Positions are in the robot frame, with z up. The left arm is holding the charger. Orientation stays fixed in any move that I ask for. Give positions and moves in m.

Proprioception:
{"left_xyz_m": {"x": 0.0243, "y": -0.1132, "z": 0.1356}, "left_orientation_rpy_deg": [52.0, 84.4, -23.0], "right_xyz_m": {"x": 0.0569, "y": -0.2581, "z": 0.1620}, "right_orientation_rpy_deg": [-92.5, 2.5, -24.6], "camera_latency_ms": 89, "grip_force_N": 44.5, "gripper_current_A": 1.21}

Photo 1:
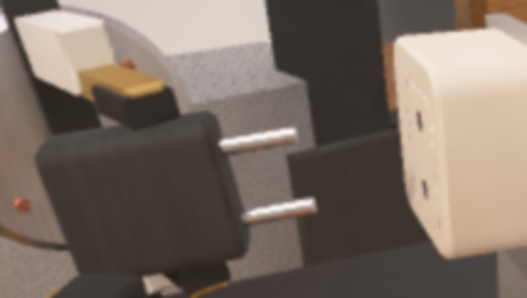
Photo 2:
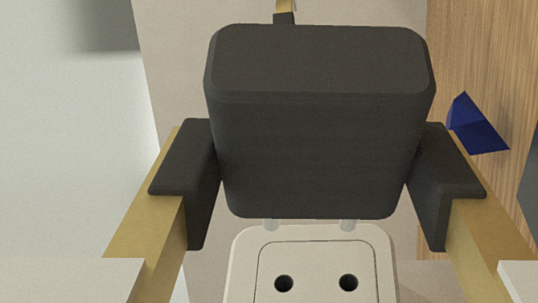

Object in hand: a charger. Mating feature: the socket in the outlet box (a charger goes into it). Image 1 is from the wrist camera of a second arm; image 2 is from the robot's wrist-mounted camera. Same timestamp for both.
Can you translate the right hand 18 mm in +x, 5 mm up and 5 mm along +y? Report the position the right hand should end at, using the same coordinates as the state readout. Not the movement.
{"x": 0.0749, "y": -0.2531, "z": 0.1670}

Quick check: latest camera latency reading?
89 ms
